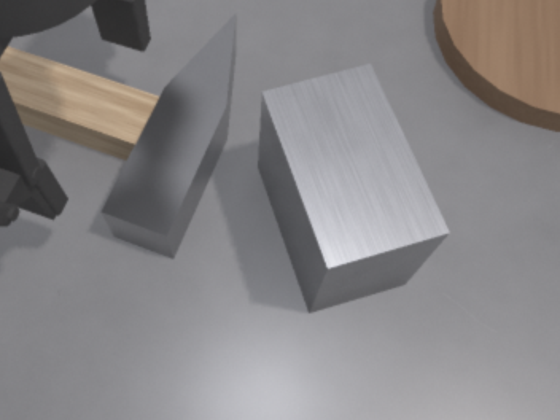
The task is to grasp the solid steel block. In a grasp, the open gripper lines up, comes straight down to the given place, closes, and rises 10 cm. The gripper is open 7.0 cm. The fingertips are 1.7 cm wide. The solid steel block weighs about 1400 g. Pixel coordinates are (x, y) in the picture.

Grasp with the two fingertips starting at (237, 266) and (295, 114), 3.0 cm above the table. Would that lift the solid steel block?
No.
